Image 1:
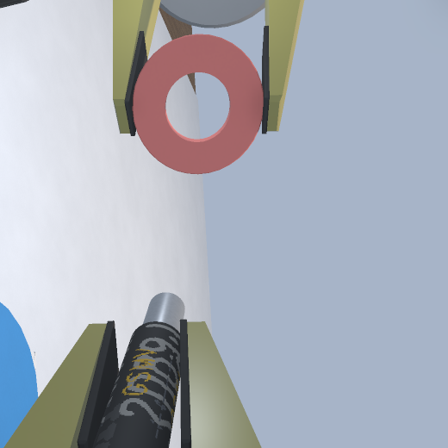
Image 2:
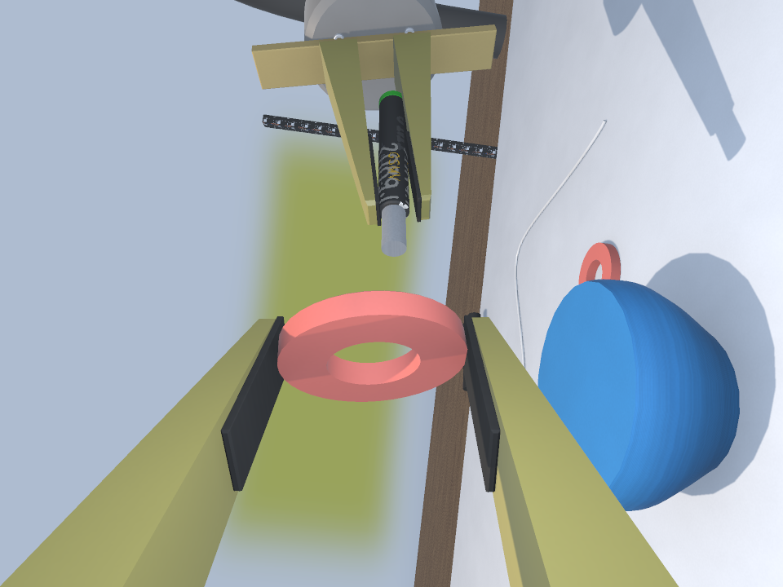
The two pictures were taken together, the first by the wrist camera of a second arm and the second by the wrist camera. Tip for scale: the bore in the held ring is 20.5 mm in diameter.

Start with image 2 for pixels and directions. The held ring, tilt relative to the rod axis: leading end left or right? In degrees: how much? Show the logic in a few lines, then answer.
Leading end at (372, 342)
10 mm back along its center line: (374, 383)
If it were straight, that would be at (371, 383)
The difference has a component of 3.4 px right
At about 4.69 px/mm, that's 3.4 / 4.69 = 0.7 mm
Its rear end leans asin(0.7 / 10) = 4° that way, so its leading end points left
Final answer: 4° left
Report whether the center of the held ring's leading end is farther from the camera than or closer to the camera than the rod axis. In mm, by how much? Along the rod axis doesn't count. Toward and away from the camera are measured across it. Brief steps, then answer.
Image 2: leading end at (372, 342), rod at (394, 248)
Image 1: leading end at (197, 108), rod at (166, 308)
Let g be the gap along the axis, d the offset away from image 2's camera, and s the offset to the right in image 2
s ≈ -5.9 mm
In image 2 it looks 20.8 mm out along the axis: 0.78 g + 0.63 d + 0.01 s = 20.8
In image 1 it looks 63.1 mm out along the axis: 0.46 g - 0.85 d - 0.26 s = 63.1
Solving: g = 59.3 mm, d = -40.3 mm
Final answer: 40.3 mm closer
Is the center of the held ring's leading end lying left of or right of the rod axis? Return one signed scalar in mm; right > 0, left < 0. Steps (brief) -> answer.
Leading end at (372, 342), rod at (394, 248)
Gap along the axis ≈ 59.3 mm
Pushed straight on, it lands at (375, 161)
Its miss has a component of 18.2 px left
Scale that way ≈ 3.08 px/mm
Offset = 18.2 / 3.08 = 5.9 mm
Final answer: -5.9
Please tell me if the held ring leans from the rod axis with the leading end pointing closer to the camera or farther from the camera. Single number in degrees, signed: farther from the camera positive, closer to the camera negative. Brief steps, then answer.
If it were straight, the held ring would be seen about 62° from end-on
It's seen about 61° from end-on
Its rear end leans 62 - 61 = 1° closer to the camera, so its leading end points farther from the camera
Final answer: 1
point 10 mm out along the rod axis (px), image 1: (171, 291)
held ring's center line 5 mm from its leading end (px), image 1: (197, 106)
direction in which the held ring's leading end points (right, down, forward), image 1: [-0.05, 0.46, -0.89]
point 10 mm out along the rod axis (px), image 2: (394, 271)
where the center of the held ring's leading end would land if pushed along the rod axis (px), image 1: (180, 139)
